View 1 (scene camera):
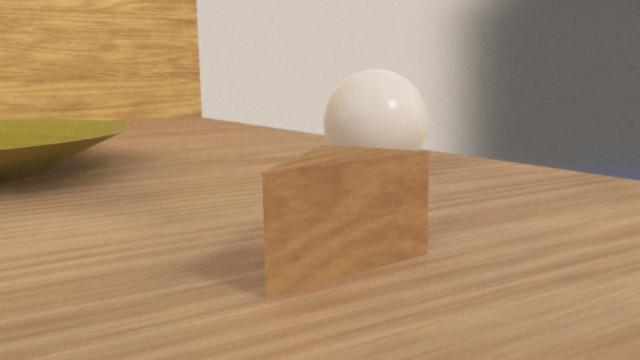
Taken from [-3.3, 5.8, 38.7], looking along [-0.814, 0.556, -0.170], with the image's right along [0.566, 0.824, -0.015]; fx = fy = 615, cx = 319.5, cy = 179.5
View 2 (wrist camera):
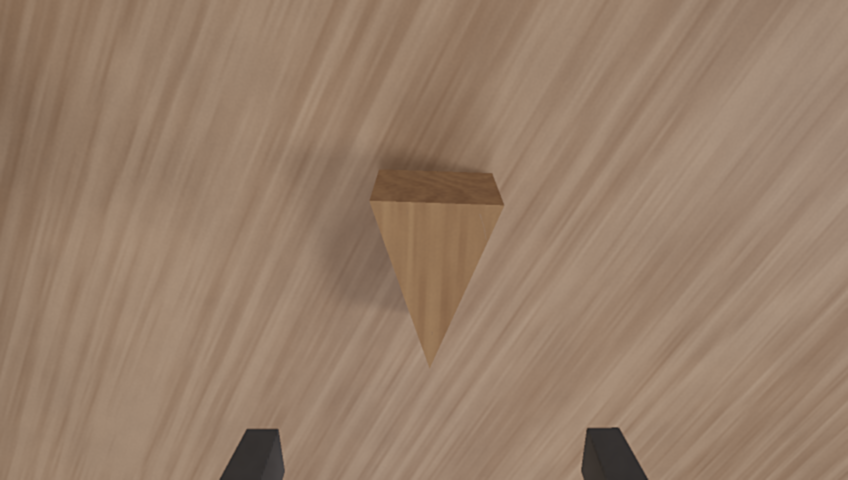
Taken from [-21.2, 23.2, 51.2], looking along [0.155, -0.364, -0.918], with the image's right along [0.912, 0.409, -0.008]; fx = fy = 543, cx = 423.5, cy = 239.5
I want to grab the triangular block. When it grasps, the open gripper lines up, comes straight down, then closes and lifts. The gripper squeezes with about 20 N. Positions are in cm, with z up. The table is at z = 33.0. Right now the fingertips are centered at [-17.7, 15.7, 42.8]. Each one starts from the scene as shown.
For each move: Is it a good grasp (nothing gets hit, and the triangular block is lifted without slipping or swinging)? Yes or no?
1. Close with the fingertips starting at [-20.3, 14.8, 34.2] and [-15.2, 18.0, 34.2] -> Yes
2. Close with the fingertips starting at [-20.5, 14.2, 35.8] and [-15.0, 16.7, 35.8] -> Yes
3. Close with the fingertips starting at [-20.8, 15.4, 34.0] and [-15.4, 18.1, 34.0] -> Yes
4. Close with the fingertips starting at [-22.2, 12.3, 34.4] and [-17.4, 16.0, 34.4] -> No
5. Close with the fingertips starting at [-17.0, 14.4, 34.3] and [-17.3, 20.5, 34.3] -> No
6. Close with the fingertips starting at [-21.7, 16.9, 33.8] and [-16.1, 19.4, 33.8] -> Yes
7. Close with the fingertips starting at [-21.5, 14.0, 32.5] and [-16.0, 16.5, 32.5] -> No
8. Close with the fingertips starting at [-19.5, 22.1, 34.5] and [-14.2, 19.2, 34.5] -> No
